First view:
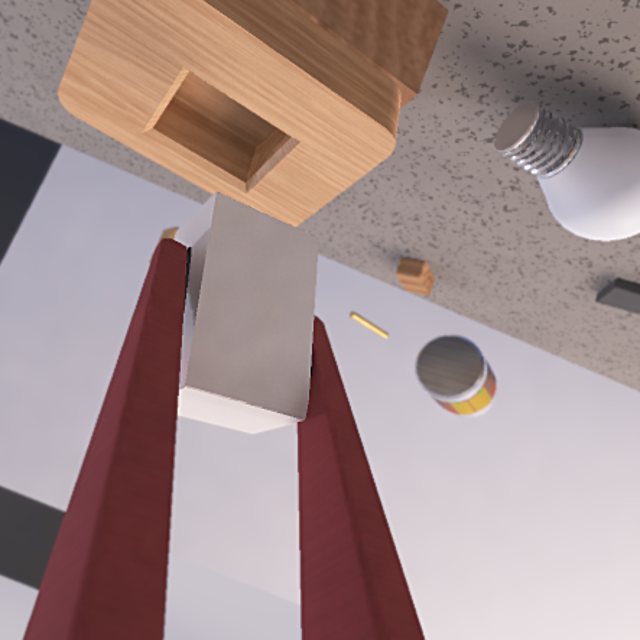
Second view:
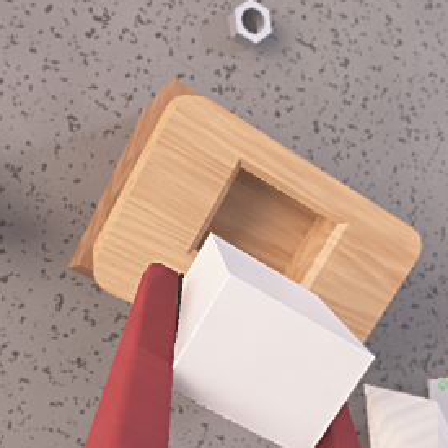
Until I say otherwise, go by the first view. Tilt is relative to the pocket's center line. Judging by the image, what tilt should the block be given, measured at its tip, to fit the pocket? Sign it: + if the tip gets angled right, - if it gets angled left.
7°
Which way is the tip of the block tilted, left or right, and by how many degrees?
Left, 7 degrees
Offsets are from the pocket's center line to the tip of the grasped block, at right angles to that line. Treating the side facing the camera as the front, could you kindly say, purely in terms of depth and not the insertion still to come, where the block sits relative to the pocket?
In front of it
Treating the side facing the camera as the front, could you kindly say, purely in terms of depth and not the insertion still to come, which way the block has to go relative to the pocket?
Toward the back
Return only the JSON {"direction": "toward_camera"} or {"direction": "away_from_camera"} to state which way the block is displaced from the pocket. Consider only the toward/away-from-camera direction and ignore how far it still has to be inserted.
{"direction": "toward_camera"}
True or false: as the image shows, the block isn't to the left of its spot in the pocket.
True
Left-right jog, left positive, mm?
14.0 mm
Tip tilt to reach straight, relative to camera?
3° away from the camera.
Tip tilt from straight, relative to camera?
3° toward the camera.
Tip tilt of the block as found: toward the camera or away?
As found, the tip is tilted 3° toward the camera.
